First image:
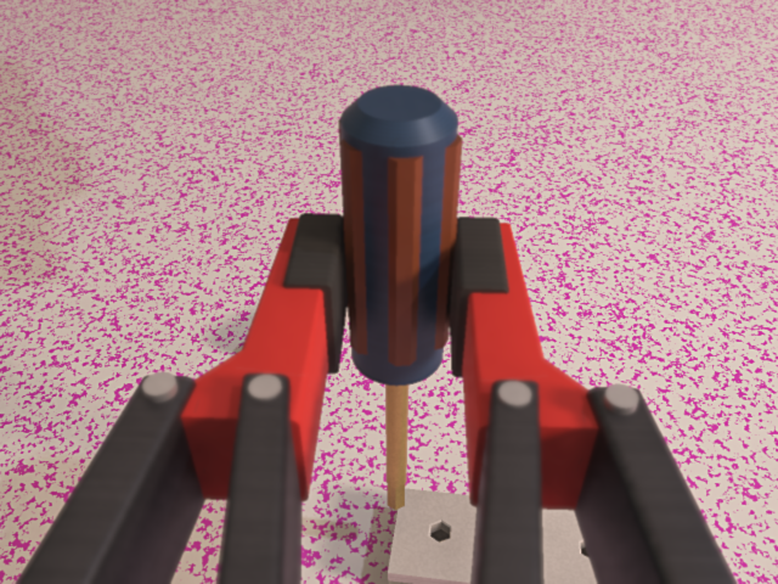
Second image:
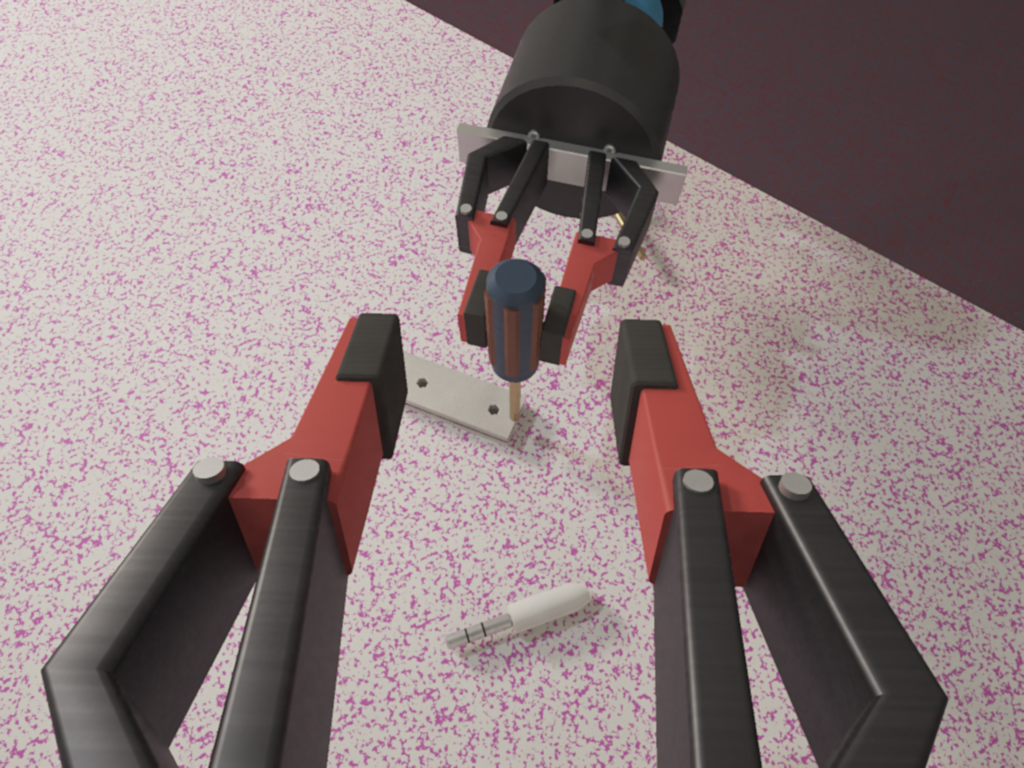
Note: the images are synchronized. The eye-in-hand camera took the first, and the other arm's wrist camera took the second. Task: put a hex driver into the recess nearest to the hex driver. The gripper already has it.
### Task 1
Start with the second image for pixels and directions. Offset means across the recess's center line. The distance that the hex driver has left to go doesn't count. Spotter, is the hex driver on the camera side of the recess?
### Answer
Yes

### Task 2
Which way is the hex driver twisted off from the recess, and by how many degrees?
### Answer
Counterclockwise, 6.5°

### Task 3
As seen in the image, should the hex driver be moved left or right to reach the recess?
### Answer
Left

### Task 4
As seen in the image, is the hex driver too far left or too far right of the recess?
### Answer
Too far right

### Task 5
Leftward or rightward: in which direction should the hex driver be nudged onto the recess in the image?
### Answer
Leftward

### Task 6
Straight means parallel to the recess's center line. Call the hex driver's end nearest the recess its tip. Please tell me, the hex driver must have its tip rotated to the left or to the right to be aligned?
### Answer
To the left.
